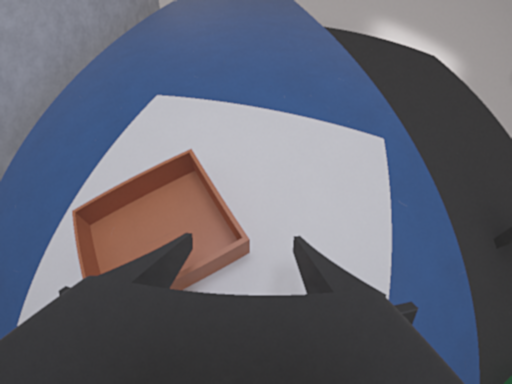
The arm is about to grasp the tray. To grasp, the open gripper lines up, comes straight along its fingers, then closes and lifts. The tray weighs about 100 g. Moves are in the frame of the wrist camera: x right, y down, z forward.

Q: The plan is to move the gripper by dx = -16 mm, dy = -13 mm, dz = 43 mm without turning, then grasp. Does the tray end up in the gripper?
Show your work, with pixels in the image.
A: Open fingertips: (188, 216) and (267, 218)
Their height above the table: 17 mm
Way in: clear.
The fingers overlap it by 26 mm from their tips.
Width at the pads: 22 mm
Once gripped, the pads press on it head-on.
Weight: about 100 g
Center of mass: (151, 235)
The pads can hold that.
Answer: Yes
